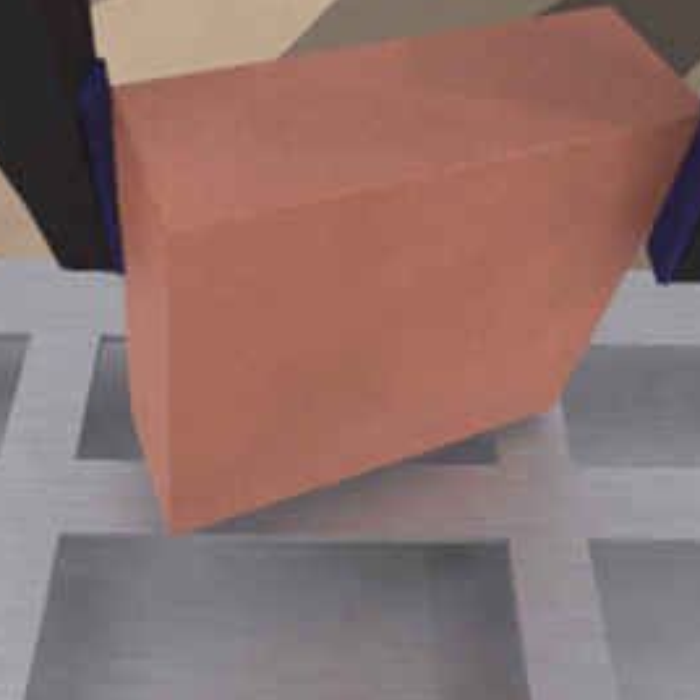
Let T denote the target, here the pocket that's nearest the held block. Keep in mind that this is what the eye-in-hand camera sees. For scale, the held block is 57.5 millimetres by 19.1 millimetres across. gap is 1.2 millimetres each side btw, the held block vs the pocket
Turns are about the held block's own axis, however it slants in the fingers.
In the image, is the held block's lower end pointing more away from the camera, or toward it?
away

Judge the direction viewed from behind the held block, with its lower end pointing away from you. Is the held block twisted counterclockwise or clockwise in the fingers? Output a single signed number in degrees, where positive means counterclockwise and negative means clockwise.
22.6
